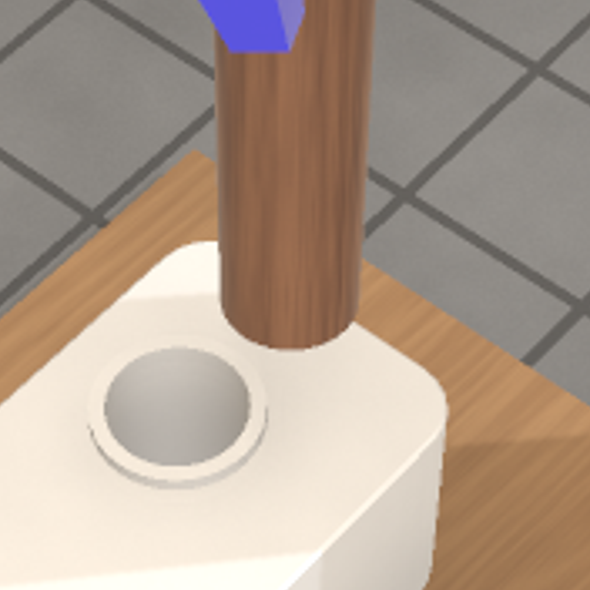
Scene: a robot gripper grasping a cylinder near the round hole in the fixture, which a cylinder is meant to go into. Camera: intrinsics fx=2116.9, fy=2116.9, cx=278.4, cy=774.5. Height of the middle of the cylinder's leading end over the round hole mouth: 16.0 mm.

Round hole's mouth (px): (177, 406)
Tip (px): (289, 297)
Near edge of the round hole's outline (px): (179, 466)
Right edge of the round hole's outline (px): (250, 402)
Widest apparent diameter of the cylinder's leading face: 140 px
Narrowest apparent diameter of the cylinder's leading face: 104 px
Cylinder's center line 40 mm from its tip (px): (293, 88)
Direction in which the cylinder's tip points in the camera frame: [-0.01, 0.51, 0.86]
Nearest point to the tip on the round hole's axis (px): (171, 341)
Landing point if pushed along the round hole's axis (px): (290, 363)
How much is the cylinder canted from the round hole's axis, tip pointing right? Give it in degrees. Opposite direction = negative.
-1
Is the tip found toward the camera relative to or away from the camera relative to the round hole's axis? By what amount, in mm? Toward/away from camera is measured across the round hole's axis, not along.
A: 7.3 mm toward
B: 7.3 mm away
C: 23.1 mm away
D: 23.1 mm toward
B
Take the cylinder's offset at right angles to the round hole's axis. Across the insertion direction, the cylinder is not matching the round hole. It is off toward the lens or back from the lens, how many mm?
Back from the lens, 7.3 mm.
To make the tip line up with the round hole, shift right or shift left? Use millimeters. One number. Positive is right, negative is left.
-17.9
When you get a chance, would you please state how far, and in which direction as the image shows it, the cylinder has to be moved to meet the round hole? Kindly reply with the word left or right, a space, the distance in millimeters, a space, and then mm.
left 17.9 mm
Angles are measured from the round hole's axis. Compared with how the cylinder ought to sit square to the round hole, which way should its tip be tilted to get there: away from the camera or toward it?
Away from the camera
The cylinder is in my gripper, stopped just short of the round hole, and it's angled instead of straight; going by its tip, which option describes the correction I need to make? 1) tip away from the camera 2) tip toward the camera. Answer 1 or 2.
1
